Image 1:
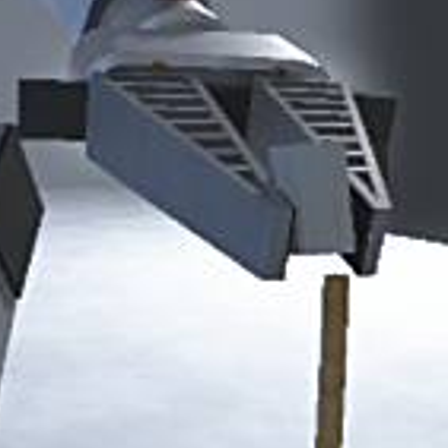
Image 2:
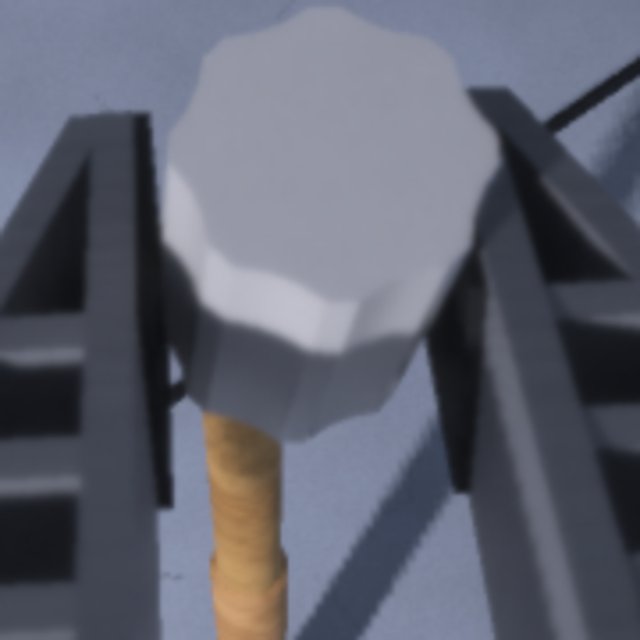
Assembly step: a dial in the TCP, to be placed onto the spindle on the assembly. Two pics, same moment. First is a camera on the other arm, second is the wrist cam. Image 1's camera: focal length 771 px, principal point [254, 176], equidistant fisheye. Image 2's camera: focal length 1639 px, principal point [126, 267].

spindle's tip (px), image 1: [336, 274]
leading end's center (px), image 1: [317, 252]
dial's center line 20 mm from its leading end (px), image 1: [308, 148]
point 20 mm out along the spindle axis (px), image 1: [340, 169]
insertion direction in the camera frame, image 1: [-0.02, 1.00, 0.06]
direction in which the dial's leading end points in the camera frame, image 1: [0.09, 1.00, 0.00]
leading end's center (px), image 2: [286, 318]
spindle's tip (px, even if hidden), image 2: [238, 302]
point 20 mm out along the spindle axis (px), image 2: [230, 111]
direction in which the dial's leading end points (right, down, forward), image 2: [-0.01, 0.39, 0.92]
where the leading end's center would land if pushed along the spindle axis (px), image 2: [285, 348]
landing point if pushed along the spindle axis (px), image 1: [317, 272]
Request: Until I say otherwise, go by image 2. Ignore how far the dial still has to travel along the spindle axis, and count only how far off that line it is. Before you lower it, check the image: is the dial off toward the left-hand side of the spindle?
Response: No
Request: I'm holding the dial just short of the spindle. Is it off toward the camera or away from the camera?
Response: It's off toward the camera.
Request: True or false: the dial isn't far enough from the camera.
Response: True
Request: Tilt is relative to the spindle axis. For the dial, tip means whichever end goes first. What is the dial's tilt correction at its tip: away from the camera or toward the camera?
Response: The tip needs 6° toward the camera.
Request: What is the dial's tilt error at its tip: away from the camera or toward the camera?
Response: The tip is off by 6° away from the camera.
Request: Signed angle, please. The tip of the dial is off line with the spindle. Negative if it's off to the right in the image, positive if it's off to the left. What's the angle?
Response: 5°
